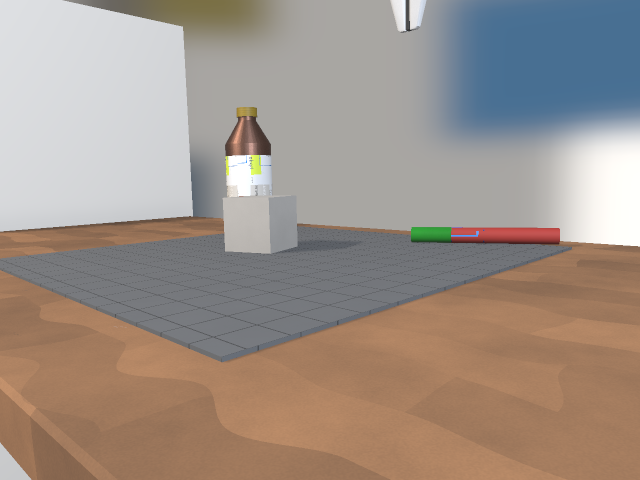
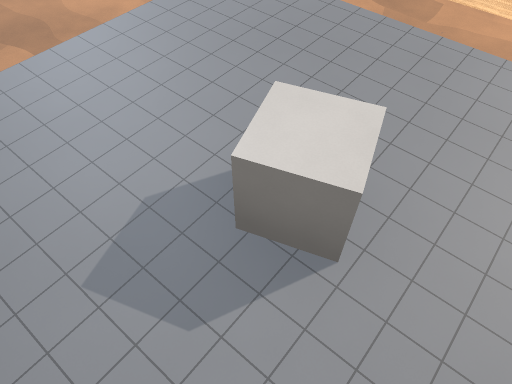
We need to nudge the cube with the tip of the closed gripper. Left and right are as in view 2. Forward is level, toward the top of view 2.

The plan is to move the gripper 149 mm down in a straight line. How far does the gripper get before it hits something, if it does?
All the way
